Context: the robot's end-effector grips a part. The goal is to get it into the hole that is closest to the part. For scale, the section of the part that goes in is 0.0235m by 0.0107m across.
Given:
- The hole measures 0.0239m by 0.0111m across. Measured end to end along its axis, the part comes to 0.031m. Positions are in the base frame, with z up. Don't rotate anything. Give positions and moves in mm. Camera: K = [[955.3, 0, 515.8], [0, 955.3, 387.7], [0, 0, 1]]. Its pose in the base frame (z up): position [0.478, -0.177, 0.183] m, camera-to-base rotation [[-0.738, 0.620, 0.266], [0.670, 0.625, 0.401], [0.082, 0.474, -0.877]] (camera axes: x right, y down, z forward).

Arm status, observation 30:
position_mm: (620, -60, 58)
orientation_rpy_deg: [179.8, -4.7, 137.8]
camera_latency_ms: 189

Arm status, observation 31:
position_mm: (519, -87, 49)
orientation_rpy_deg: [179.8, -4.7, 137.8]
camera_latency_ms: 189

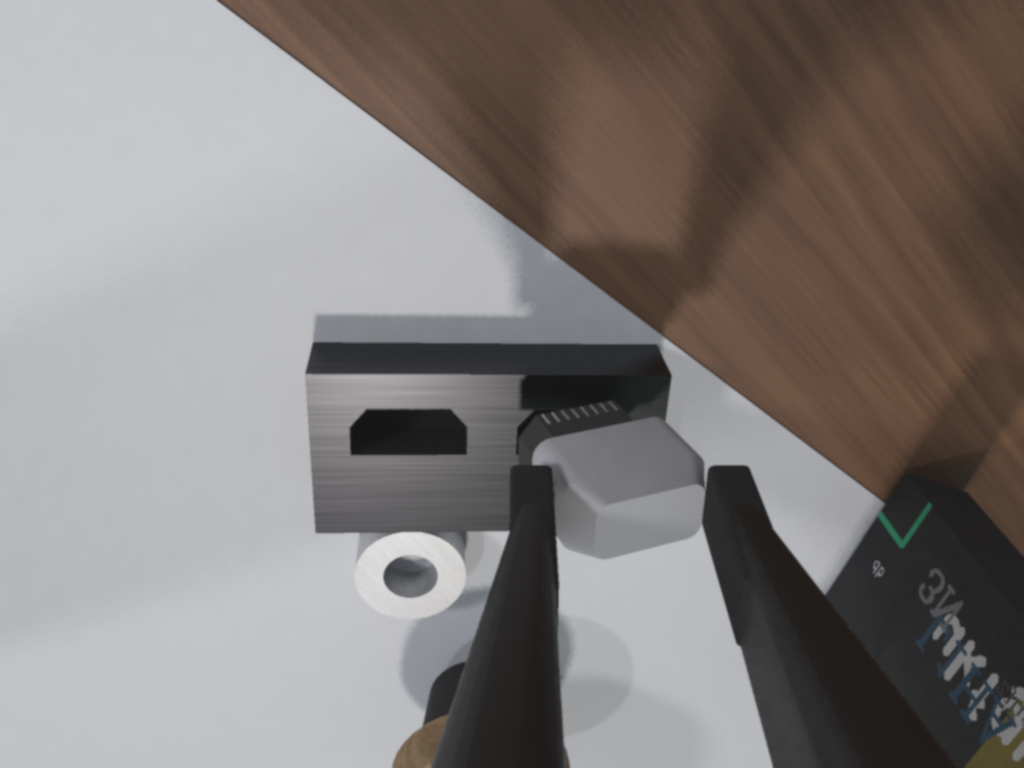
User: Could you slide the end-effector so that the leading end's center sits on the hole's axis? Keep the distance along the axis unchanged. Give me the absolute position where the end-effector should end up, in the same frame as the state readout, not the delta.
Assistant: (522, -82, 49)
